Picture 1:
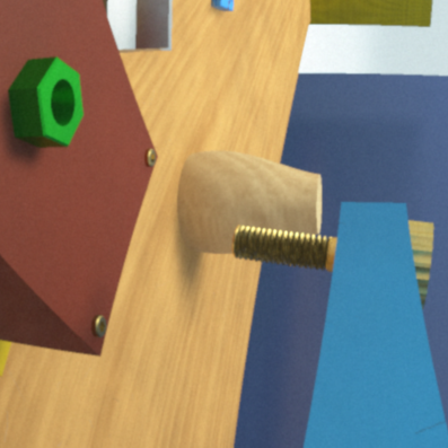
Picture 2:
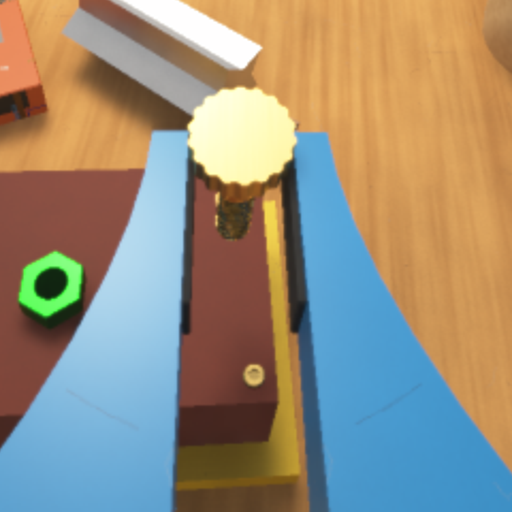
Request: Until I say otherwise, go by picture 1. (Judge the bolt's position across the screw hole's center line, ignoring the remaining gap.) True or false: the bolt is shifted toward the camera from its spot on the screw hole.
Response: False
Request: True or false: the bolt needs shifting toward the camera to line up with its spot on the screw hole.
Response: True
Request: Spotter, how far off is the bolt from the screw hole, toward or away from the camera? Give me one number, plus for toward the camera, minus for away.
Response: -34.2 mm
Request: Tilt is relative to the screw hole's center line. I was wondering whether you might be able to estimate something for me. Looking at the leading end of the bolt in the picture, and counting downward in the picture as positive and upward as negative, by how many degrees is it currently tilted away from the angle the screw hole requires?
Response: -5.6°
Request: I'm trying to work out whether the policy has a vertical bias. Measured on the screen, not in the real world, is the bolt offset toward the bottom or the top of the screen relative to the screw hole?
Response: Bottom
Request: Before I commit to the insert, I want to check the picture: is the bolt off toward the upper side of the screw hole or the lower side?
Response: It's off toward the lower side in the picture.
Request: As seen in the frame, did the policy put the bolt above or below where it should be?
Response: Below
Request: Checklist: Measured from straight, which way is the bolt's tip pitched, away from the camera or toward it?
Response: The tip is pitched 5.0° away from the camera.
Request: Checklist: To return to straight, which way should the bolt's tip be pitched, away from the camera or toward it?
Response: The tip should be pitched 5.0° toward the camera.
